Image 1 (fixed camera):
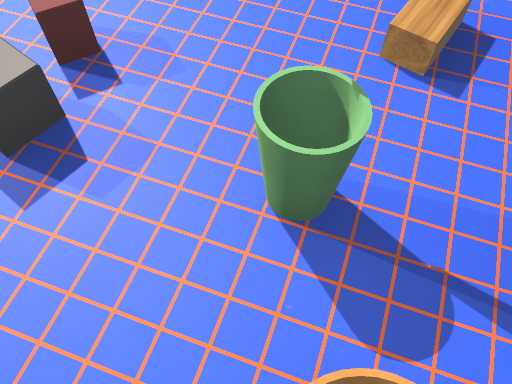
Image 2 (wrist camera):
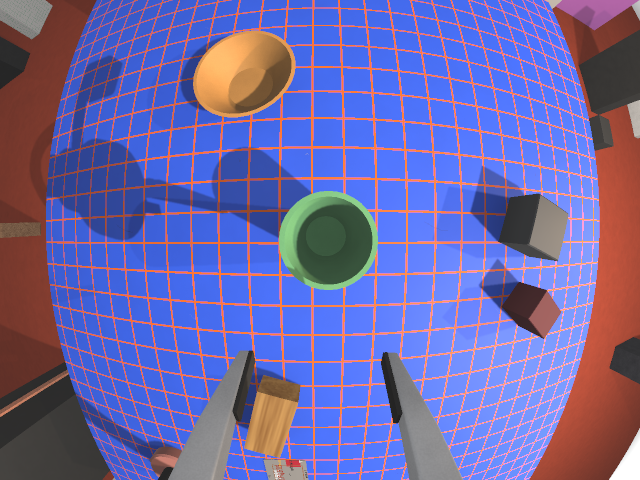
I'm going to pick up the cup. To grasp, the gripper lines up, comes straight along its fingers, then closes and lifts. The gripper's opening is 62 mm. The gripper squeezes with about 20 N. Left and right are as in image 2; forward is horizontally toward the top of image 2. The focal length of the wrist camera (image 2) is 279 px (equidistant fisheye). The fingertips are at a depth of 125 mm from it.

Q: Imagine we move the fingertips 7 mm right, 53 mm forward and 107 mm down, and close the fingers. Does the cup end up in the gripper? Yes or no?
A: Yes

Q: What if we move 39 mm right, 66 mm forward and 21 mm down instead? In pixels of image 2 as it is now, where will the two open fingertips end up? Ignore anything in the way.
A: (334, 219) and (446, 222)

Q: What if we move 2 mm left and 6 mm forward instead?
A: (249, 345) and (378, 347)
